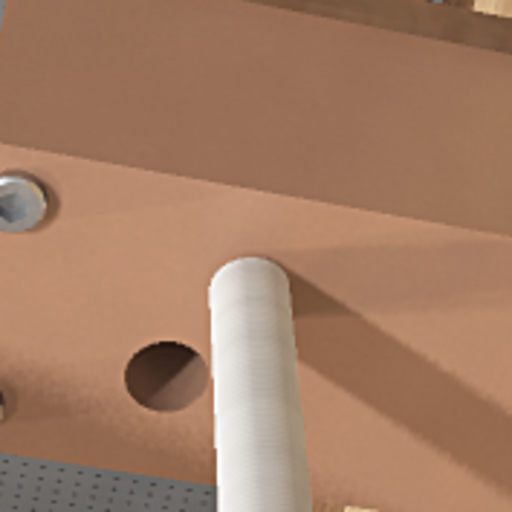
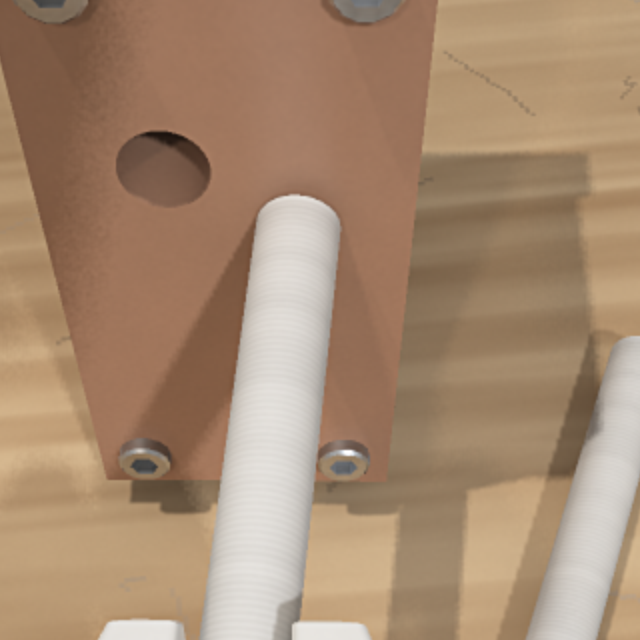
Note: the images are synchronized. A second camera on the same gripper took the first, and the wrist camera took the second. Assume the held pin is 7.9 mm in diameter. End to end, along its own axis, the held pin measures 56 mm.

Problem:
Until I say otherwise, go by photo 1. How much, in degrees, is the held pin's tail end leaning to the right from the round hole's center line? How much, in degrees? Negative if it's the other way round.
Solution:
3.4

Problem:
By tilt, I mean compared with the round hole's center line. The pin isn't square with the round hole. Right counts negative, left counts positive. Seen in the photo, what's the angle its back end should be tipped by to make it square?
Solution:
3.4°

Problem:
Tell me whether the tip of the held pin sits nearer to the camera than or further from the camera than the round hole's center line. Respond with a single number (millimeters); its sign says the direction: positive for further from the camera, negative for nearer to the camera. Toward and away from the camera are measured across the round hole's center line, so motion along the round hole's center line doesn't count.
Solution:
-11

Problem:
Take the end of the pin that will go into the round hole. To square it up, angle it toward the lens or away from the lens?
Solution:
Away from the lens

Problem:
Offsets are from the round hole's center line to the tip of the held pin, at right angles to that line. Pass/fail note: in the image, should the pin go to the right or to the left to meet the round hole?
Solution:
To the left
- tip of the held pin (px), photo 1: [249, 289]
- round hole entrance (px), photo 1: [166, 377]
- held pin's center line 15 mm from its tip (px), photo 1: [257, 393]
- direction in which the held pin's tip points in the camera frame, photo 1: [-0.13, -0.42, 0.90]
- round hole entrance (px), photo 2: [163, 170]
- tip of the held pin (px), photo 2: [298, 226]
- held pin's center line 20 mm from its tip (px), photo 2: [276, 407]
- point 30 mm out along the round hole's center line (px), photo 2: [138, 445]
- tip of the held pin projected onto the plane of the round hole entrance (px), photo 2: [298, 221]
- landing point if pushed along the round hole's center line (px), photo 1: [249, 286]

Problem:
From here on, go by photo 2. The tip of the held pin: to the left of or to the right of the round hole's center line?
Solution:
right

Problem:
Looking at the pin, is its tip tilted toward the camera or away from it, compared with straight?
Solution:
toward
